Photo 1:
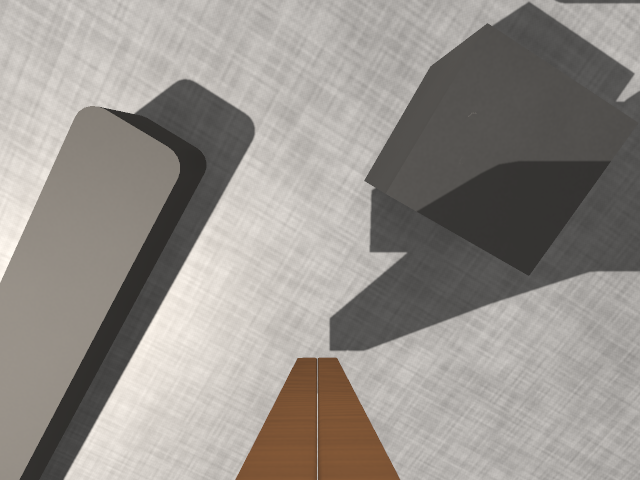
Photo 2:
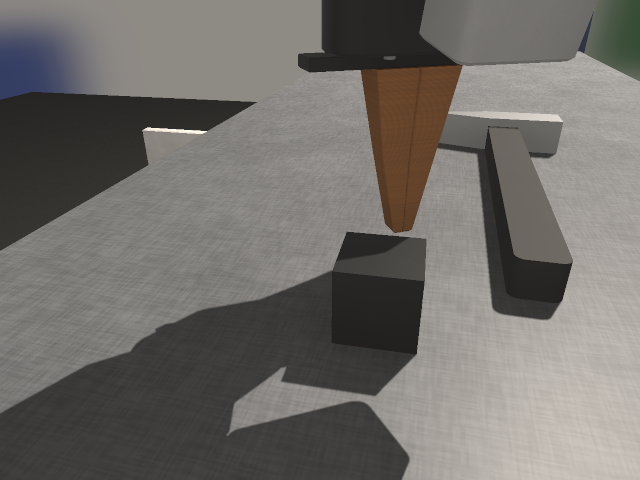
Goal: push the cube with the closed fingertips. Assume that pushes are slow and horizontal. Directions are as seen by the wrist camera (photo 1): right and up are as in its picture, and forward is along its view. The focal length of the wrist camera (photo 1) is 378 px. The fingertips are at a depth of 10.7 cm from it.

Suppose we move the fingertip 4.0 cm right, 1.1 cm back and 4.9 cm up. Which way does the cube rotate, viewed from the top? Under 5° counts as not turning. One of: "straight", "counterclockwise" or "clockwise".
counterclockwise

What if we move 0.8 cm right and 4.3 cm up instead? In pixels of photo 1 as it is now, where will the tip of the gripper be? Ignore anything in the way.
[347, 222]

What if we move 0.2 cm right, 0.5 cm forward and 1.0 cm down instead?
[325, 401]

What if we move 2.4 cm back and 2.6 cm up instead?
[316, 295]

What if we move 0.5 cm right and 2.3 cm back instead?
[337, 410]

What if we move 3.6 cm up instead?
[317, 248]
